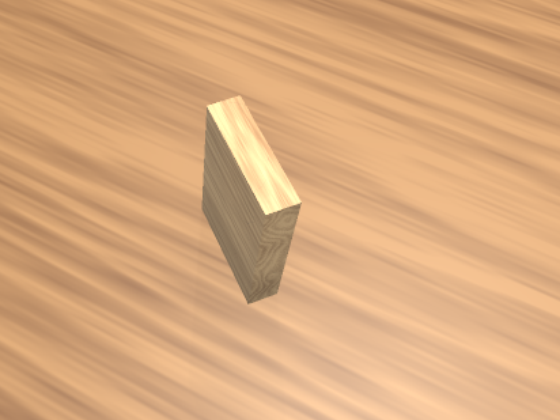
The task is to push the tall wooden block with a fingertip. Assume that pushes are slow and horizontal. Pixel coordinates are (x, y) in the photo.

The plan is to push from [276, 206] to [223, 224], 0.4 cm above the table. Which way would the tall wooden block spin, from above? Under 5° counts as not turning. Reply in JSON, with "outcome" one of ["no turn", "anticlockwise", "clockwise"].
{"outcome": "anticlockwise"}
